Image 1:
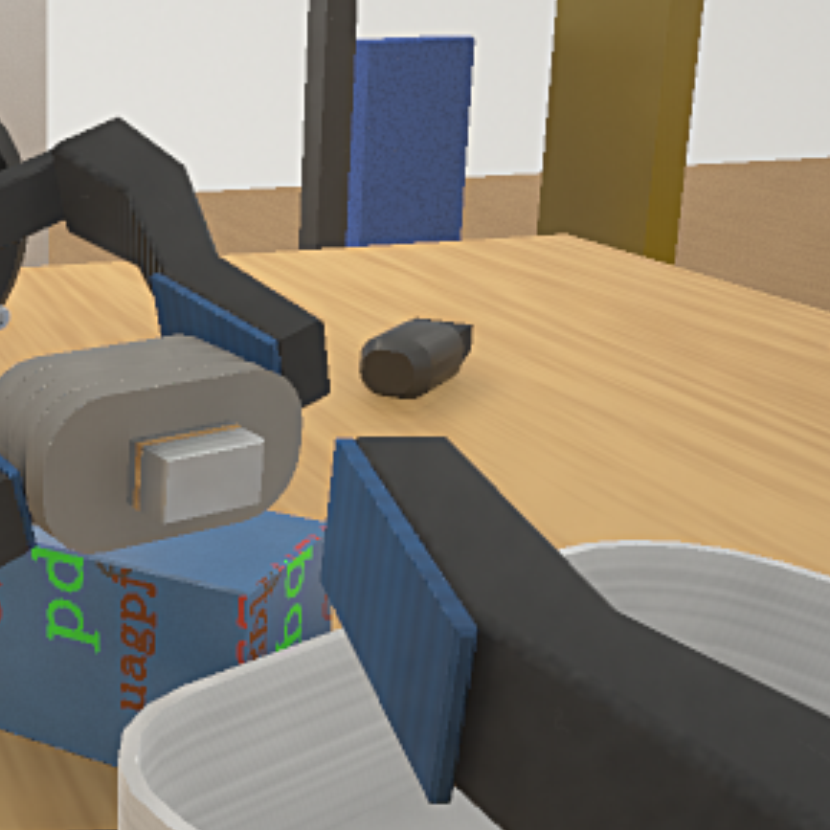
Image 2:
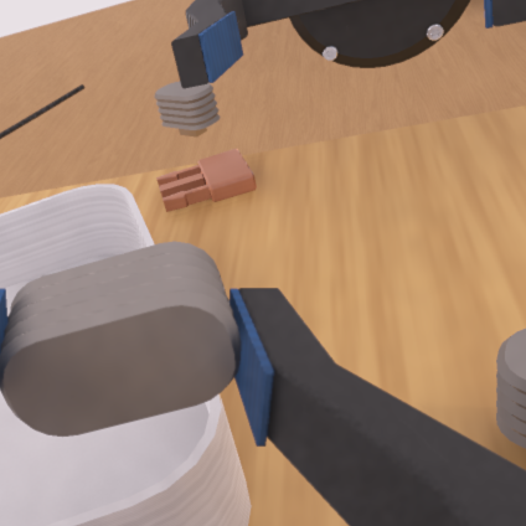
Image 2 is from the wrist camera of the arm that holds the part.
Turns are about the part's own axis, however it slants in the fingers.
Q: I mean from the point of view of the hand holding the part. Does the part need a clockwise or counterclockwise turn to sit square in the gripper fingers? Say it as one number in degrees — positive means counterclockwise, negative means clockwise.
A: -17
